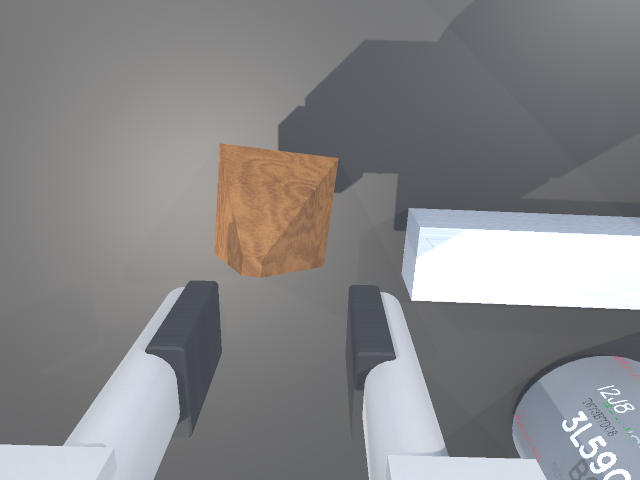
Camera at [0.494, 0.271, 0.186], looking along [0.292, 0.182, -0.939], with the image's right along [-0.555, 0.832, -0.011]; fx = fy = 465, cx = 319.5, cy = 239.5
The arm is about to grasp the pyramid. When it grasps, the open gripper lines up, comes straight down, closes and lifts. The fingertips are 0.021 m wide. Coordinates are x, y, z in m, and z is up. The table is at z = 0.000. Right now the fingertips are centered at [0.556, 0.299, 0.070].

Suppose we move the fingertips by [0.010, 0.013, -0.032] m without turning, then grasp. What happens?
The fingers miss it, and close on air.
